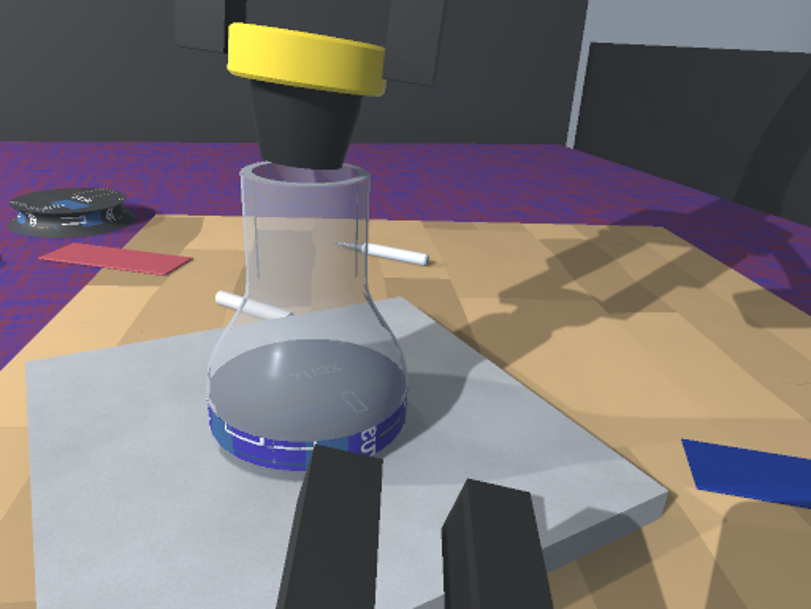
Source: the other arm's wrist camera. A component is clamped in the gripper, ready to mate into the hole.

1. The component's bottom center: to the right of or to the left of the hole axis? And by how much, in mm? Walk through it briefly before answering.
Bottom at (301, 161), hole at (306, 171)
Gap along the axis ≈ 3.4 mm
Pushed straight in, it lands at (302, 174)
Its miss has a component of 4.1 px to the left
Scale that way ≈ 3.58 px/mm
Offset = 4.1 / 3.58 = 1.1 mm
Answer: 1.1 mm left

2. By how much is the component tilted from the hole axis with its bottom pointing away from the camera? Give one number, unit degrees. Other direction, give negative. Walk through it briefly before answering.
If it were straight, the component would be seen about 79° from end-on
It's seen about 81° from end-on
Its tail end leans 81 - 79 = 2° further from the camera, so its bottom points nearer to the camera
Answer: -2

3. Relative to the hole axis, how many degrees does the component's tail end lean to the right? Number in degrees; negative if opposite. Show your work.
Bottom at (301, 161)
30 mm back along its center line: (310, 44)
If it were straight, that would be at (299, 43)
The difference has a component of 11.5 px to the right
At about 3.92 px/mm, that's 11.5 / 3.92 = 2.9 mm
Its tail end leans asin(2.9 / 30) = 6° that way, so its bottom points to the left
Answer: 6

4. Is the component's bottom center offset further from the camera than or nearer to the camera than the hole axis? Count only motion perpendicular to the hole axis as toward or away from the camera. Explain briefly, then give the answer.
Bottom at (301, 161), hole at (306, 171)
Gap along the axis ≈ 3.4 mm
Pushed straight in, it lands at (302, 174)
Its miss has a component of 2.7 px nearer to the camera
Scale that way ≈ 0.74 px/mm
Offset = 2.7 / 0.74 = 3.6 mm
Answer: nearer
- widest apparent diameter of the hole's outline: 107 px
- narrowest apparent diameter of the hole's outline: 22 px
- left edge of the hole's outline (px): (251, 170)
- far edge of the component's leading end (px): (301, 155)
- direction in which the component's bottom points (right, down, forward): [-0.15, 0.92, 0.37]
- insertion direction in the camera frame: [-0.06, 0.91, 0.42]
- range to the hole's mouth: 18.4 cm
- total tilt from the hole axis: 6 deg
